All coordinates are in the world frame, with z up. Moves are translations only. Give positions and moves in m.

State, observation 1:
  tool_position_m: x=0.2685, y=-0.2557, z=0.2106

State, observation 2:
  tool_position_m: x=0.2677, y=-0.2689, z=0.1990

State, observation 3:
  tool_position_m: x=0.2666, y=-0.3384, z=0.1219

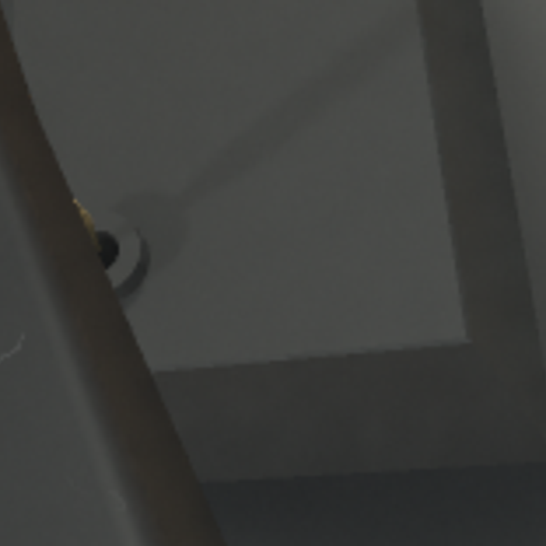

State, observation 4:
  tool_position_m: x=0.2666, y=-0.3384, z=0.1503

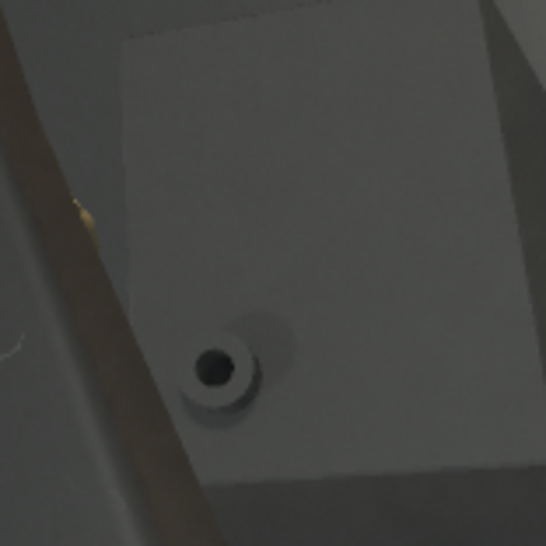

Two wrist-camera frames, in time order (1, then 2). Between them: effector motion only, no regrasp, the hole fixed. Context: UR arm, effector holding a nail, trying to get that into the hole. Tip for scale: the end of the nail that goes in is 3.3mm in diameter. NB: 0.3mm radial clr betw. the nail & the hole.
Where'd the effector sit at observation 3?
x=0.2666, y=-0.3384, z=0.1219

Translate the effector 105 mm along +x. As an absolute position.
x=0.3716, y=-0.3384, z=0.1503
